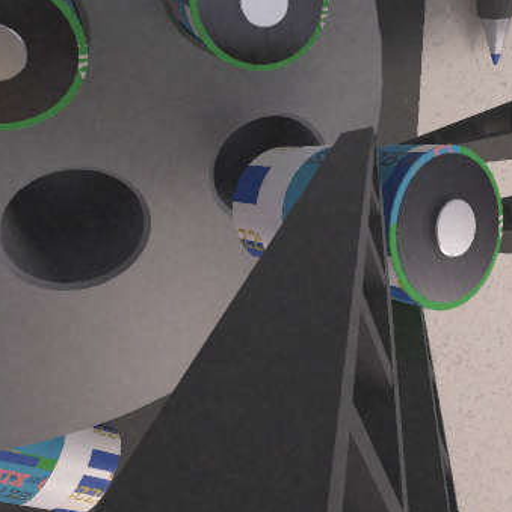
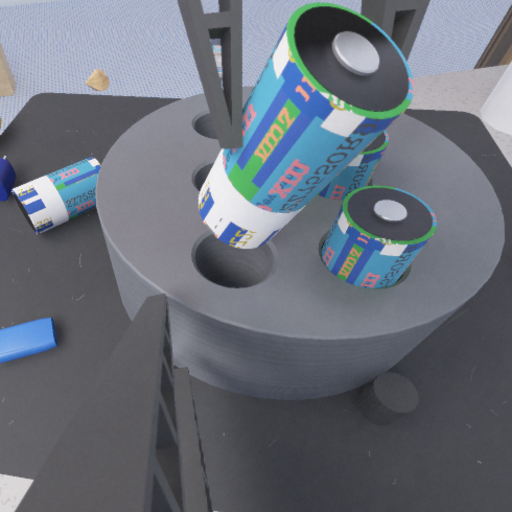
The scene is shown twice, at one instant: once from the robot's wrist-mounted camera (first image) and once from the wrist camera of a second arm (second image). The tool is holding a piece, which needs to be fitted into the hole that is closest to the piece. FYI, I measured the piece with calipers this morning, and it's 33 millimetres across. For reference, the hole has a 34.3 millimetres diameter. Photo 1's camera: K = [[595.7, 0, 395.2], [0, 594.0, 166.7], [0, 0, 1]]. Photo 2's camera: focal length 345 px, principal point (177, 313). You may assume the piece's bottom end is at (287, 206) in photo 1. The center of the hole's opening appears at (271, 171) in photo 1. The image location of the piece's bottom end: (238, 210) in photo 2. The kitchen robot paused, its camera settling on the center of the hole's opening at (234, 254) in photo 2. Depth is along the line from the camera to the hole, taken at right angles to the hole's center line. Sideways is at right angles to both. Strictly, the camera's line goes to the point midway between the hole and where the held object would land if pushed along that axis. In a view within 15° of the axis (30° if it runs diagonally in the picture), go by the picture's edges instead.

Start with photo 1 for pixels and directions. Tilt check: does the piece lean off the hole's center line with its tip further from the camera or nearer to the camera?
Further
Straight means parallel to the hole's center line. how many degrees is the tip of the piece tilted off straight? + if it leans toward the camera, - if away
-9°
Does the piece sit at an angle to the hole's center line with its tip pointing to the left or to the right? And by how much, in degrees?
Left, 22°
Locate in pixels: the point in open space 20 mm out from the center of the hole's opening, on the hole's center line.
(295, 199)
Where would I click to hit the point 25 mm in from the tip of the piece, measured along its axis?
(342, 213)
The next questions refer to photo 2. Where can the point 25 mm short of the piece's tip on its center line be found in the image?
(271, 166)
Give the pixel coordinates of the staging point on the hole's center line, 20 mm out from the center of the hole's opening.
(240, 218)
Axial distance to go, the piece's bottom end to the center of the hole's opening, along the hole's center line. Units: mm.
21.3 mm
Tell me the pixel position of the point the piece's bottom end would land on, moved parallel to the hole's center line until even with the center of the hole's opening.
(232, 249)
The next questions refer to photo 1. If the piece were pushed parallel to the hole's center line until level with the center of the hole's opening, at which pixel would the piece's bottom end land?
(262, 175)
